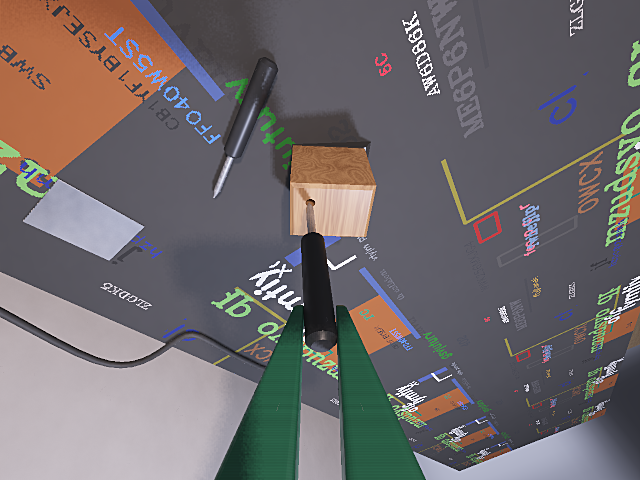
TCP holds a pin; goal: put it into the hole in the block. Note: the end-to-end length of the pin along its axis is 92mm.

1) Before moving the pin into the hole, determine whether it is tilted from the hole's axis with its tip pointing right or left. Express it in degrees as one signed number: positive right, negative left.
-2
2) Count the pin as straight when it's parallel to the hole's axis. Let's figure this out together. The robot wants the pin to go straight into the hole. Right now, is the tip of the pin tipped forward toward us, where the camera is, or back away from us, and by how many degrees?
Back away from us, 3 degrees.
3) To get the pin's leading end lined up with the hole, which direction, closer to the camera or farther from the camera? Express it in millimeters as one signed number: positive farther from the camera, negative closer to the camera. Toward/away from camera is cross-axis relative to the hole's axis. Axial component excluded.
0.3
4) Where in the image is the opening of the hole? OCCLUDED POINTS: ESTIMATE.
(310, 203)
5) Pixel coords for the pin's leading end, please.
(309, 202)
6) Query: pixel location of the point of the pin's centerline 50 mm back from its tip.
(314, 262)
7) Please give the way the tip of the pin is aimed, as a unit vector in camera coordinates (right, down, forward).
[-0.07, -0.61, 0.79]
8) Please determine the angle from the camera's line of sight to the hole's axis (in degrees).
34°
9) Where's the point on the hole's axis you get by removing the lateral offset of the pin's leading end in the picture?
(310, 203)
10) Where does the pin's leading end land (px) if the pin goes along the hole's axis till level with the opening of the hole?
(309, 202)
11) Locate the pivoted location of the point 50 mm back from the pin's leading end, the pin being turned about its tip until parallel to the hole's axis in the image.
(309, 267)
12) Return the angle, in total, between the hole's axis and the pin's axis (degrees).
4°
